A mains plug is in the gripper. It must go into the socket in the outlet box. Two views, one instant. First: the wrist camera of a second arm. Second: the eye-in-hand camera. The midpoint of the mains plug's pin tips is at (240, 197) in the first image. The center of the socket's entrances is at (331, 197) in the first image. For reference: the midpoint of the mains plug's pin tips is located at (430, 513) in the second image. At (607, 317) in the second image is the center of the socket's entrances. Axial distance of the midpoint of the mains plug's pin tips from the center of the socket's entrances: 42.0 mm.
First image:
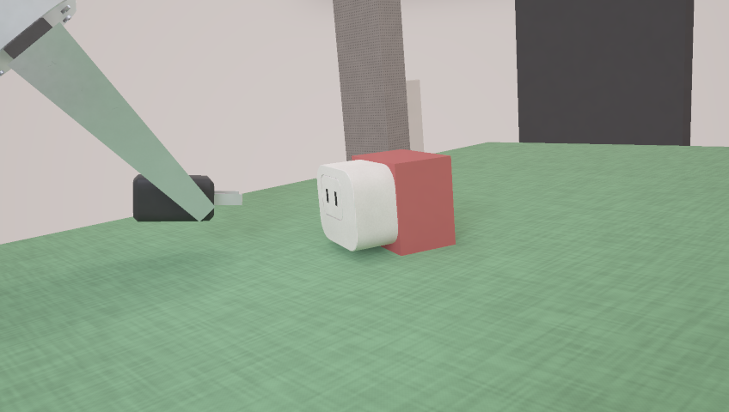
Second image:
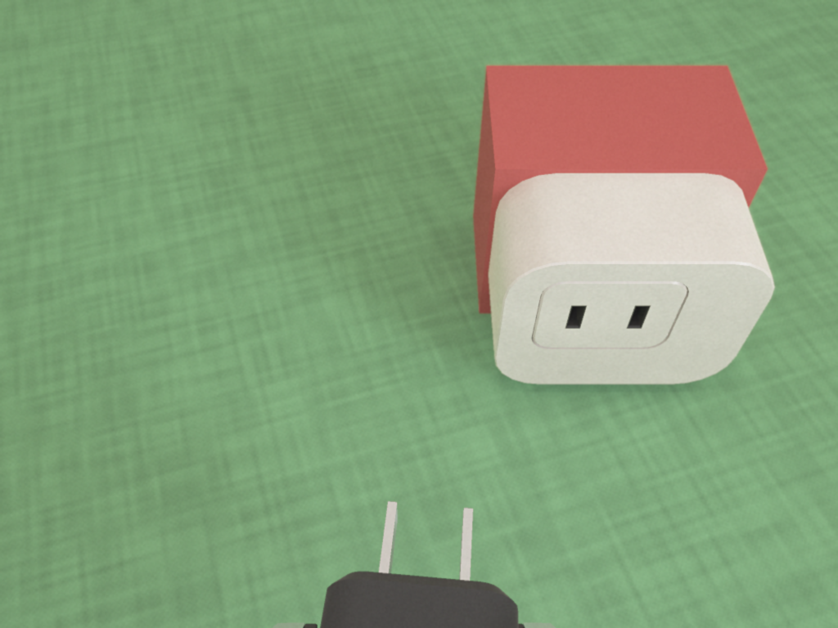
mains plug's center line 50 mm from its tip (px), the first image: (148, 197)
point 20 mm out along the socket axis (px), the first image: (297, 202)
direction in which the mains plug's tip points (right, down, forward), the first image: [0.94, 0.00, 0.34]
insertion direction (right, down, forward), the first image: [0.90, -0.16, 0.40]
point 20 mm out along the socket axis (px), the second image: (622, 403)
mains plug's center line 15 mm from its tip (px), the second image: (422, 597)
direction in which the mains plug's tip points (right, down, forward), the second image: [0.09, -0.71, 0.70]
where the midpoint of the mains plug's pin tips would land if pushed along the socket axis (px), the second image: (427, 314)
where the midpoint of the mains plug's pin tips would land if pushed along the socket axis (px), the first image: (309, 187)
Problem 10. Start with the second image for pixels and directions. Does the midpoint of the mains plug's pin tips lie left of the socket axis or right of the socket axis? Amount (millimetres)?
left, 35.8 mm
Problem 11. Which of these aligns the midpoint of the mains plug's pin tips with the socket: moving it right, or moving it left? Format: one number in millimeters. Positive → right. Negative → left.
35.8
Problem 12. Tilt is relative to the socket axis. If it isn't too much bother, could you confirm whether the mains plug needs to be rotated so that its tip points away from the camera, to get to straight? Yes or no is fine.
No
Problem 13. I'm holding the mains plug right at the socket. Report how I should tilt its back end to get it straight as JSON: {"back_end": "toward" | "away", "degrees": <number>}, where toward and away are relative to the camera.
{"back_end": "away", "degrees": 9}
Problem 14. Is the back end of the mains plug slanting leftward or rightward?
It slants leftward.
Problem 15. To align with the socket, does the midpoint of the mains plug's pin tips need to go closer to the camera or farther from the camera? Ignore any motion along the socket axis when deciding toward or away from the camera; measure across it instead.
farther
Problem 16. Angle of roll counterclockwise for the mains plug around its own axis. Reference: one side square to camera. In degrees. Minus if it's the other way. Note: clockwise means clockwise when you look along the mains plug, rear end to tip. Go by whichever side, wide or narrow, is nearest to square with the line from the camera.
1
